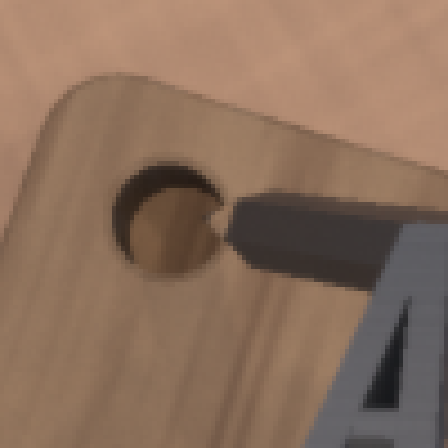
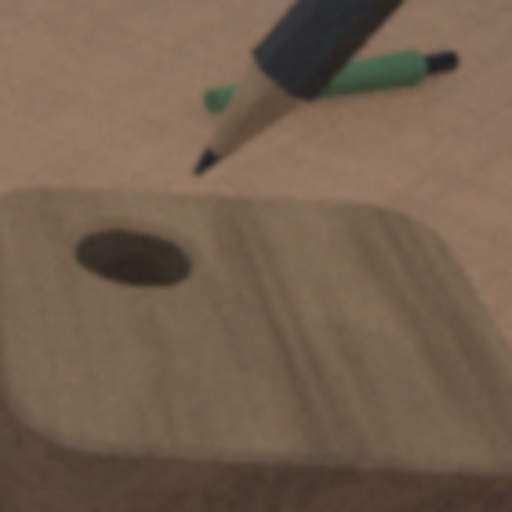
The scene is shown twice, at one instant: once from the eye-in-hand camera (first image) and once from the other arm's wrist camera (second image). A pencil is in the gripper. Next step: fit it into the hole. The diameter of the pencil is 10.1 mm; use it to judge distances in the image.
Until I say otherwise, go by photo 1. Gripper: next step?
Tilt the pencil's top 27 deg to the left and 9 deg toward the top of the picture, pivoting on its lower end. Move the pencil 6.1 mm to the left. Then push it straight in.

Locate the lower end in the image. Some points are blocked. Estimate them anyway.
(206, 219)

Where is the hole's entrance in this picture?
(168, 218)

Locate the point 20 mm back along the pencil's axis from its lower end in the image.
(272, 230)

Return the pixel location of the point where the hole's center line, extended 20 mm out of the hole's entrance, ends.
(155, 199)

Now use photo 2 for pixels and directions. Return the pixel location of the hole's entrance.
(134, 251)

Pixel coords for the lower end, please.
(195, 174)

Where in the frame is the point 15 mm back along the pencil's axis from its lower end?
(271, 88)

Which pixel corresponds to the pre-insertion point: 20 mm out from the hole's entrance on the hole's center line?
(159, 120)

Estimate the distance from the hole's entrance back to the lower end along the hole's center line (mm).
12.1

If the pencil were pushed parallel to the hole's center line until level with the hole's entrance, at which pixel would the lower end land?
(179, 252)

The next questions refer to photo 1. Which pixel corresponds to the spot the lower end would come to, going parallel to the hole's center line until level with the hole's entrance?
(212, 229)
